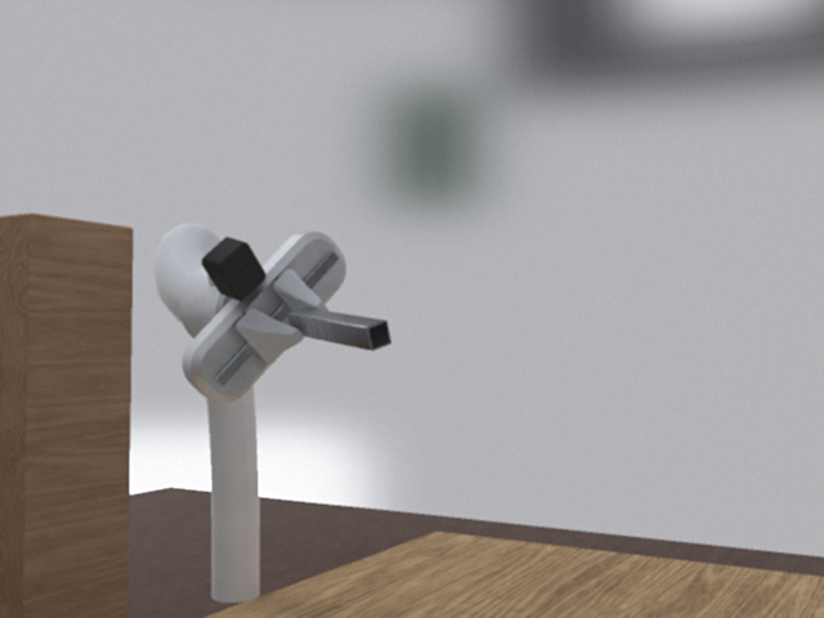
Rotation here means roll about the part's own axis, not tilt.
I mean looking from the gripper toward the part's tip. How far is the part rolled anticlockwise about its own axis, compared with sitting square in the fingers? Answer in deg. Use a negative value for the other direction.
+29

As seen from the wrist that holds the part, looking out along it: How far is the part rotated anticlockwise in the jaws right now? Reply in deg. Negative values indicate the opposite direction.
+29
